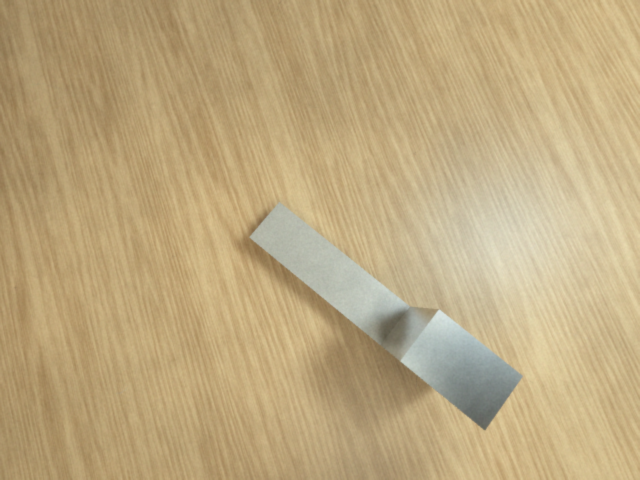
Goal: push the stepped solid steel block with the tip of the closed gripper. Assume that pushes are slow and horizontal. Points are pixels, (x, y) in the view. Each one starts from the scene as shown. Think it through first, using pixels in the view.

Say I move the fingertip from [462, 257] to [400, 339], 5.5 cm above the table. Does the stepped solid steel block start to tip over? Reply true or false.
Center of mass: [394, 323]
The push is 5.5 cm up, and the edge of the base is 1.3 cm past the center of mass.
Tipping takes table friction over about 0.2, and most tables have more.
Answer: true

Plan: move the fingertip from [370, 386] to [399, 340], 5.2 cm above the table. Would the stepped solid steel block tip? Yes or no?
Center of mass: [394, 323]
The push is 5.2 cm up, and the edge of the base is 1.3 cm past the center of mass.
Tipping takes table friction over about 0.2, and most tables have more.
Answer: Yes
